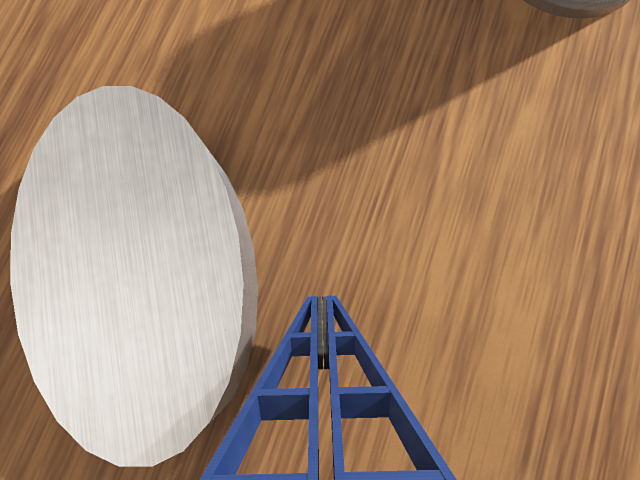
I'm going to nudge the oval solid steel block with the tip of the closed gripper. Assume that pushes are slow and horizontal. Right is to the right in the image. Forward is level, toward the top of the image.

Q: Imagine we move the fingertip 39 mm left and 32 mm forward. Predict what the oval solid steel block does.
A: It slides, and turns counterclockwise by about 15° (seen from above).

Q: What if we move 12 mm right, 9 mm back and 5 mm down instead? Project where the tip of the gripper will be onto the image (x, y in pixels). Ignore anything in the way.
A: (355, 330)
